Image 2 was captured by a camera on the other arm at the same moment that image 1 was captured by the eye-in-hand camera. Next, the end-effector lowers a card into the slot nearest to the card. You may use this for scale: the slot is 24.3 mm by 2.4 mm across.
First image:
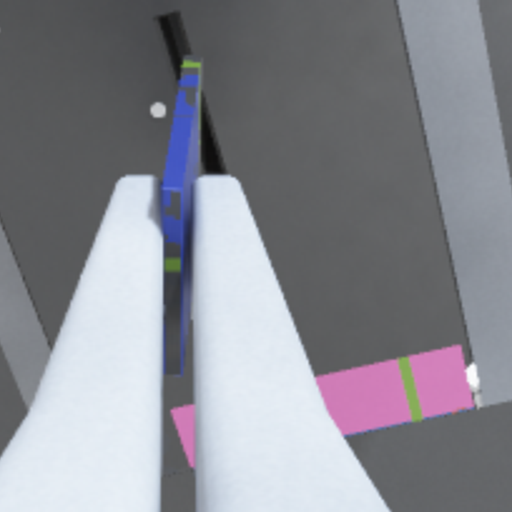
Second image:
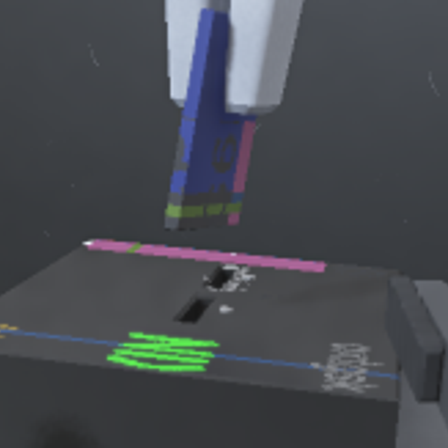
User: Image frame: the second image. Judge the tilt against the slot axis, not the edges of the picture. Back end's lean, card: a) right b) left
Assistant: a
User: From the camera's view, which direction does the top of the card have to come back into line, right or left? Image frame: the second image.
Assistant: Left
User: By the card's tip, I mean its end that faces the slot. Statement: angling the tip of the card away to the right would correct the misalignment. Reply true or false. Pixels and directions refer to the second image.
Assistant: true
